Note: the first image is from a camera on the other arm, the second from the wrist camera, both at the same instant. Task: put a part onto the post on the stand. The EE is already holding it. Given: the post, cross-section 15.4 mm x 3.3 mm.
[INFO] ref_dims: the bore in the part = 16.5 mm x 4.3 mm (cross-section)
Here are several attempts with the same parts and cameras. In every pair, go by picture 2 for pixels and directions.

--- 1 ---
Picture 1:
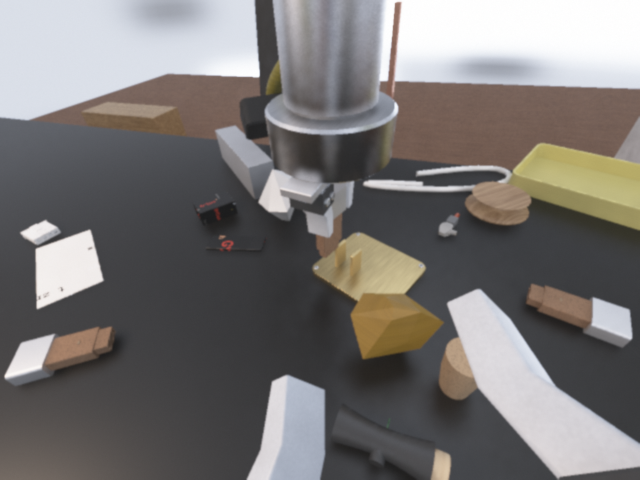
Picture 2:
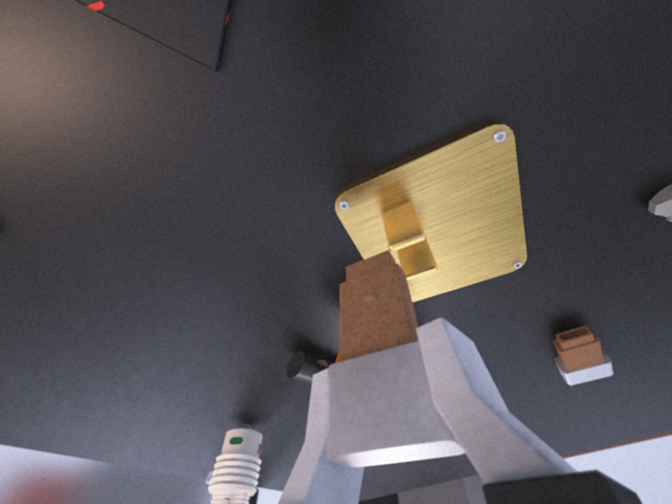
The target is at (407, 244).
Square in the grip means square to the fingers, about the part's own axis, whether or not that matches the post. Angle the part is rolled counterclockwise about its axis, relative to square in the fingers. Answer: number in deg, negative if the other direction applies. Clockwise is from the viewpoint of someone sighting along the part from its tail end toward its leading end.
-14
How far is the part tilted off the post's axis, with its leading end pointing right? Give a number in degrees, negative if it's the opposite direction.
1
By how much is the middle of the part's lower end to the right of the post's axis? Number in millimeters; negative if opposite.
-16.3
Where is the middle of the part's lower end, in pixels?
(370, 263)

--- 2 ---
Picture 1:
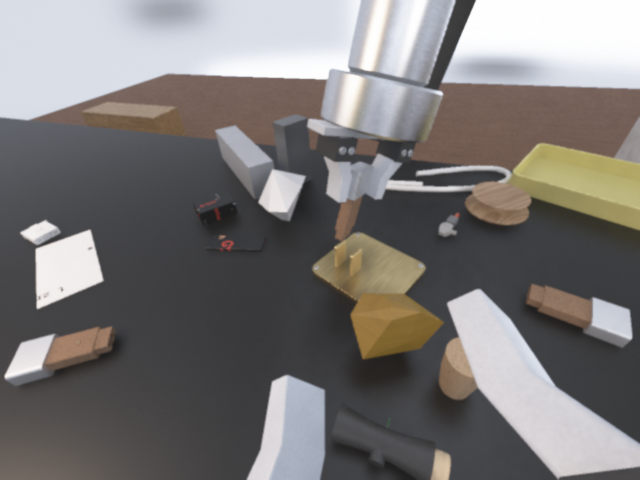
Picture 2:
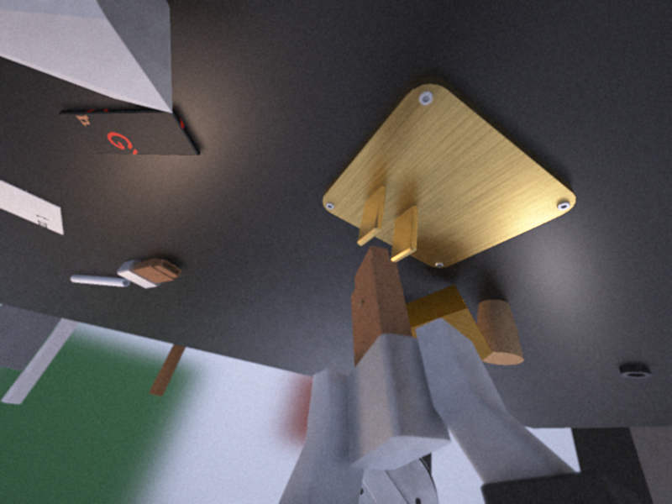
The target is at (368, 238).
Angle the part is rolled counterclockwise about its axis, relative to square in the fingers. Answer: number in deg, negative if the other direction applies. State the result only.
29
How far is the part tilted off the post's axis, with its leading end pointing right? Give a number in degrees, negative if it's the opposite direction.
-11
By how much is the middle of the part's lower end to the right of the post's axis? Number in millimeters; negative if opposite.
2.4
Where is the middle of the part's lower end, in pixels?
(370, 263)

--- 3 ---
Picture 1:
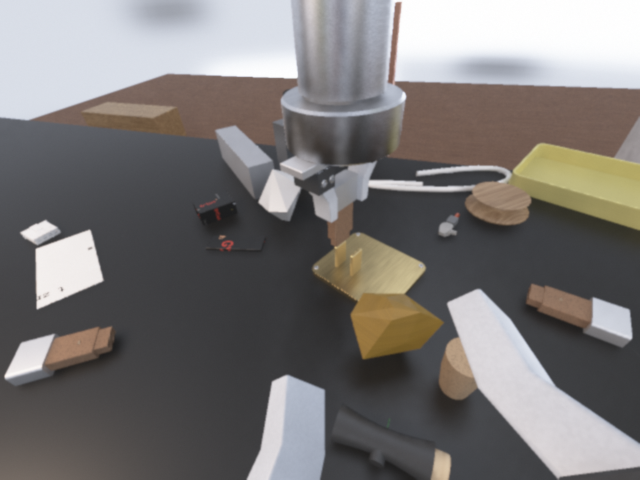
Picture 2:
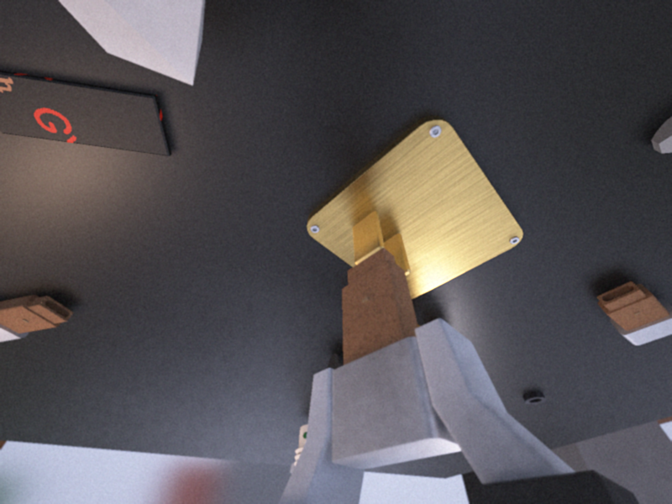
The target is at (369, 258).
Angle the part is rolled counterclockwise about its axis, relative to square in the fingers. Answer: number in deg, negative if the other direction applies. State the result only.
0
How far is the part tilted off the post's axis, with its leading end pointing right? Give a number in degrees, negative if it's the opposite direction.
0
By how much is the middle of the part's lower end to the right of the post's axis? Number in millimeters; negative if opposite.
0.0
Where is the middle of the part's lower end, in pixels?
(370, 263)

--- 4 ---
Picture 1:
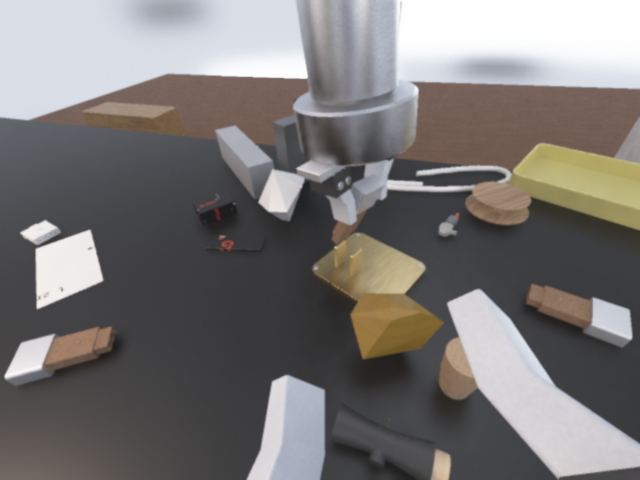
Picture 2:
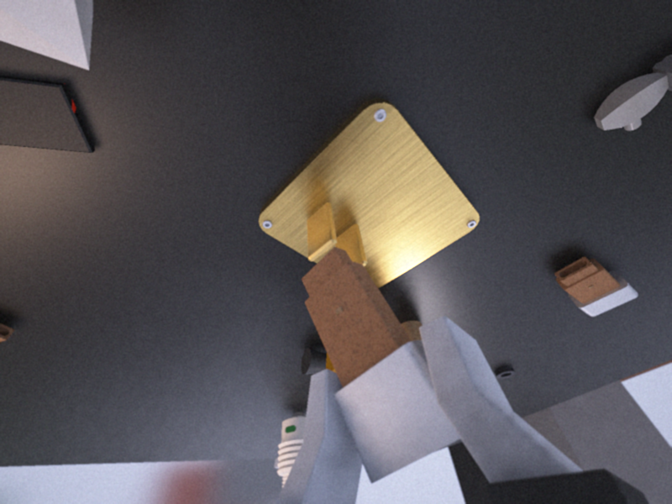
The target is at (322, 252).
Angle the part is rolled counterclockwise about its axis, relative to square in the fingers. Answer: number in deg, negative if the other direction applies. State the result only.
-2
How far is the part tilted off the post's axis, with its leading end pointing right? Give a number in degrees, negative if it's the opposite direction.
-20
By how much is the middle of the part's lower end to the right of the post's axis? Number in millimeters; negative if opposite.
-0.1
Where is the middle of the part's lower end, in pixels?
(323, 264)

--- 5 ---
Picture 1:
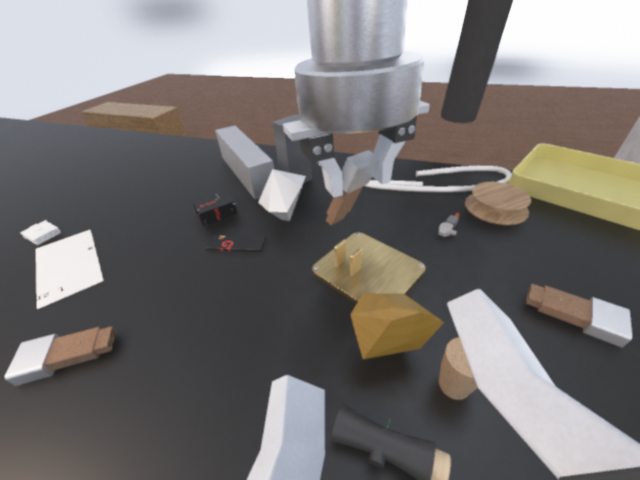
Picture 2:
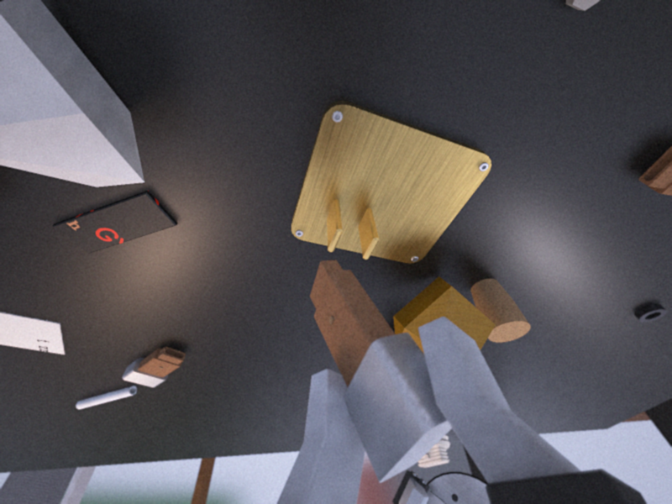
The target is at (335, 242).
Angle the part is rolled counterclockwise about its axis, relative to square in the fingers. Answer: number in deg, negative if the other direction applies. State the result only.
25
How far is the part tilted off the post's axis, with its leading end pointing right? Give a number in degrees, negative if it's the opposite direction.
-22
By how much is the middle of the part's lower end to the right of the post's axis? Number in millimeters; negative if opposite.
-6.2
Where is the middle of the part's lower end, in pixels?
(322, 278)
